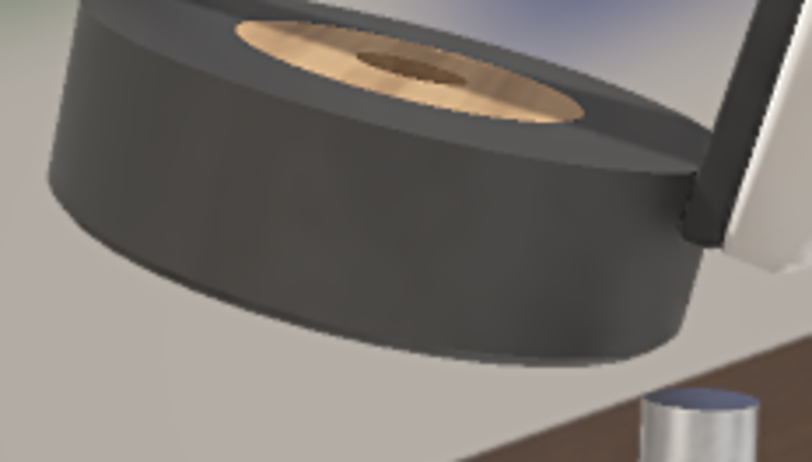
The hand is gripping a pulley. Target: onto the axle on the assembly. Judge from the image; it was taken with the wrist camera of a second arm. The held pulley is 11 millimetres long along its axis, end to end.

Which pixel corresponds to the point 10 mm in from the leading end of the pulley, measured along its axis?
(409, 79)
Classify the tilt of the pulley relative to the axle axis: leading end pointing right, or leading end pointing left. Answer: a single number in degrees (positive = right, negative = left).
-12
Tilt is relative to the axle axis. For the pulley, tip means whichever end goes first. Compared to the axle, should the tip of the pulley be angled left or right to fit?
Right.
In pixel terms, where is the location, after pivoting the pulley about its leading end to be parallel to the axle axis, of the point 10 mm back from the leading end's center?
(372, 71)
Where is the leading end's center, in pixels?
(368, 250)
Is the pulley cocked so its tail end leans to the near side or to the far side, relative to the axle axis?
Near side
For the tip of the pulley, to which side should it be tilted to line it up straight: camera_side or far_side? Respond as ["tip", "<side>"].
["tip", "camera_side"]
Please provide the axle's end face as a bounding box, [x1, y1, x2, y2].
[643, 388, 758, 410]
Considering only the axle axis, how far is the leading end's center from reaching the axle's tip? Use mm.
5.2 mm
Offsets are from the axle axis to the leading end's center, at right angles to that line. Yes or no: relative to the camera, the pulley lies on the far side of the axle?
Yes
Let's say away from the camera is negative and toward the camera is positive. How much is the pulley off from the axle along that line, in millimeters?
-13.5 mm
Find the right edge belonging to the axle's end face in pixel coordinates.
(758, 401)
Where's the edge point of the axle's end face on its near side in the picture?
(705, 410)
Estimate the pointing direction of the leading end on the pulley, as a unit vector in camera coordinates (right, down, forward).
[-0.24, 0.93, 0.29]
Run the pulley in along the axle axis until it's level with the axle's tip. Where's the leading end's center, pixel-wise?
(365, 340)
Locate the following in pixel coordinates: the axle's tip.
(700, 399)
